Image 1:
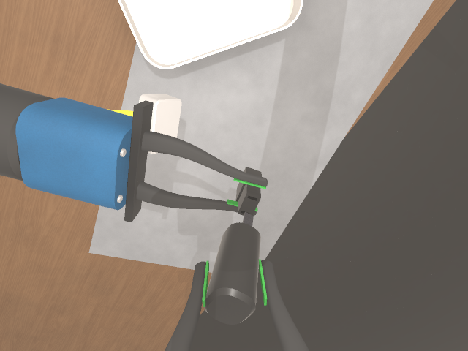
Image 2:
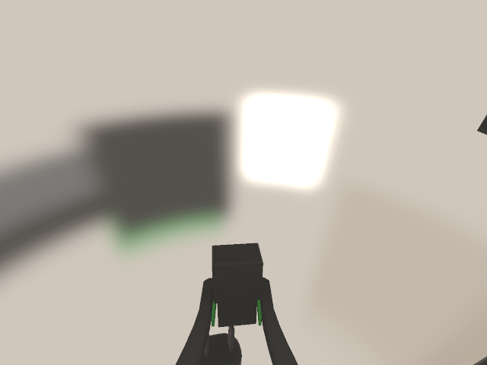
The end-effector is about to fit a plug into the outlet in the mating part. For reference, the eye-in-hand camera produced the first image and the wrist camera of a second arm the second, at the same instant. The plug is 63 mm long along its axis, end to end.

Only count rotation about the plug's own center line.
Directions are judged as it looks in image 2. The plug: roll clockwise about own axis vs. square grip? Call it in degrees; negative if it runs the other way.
-30
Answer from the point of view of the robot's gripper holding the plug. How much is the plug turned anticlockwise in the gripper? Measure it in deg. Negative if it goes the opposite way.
-30
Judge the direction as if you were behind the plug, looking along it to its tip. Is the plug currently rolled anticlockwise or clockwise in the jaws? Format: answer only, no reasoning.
clockwise
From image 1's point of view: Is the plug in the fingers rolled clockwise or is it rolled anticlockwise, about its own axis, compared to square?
clockwise
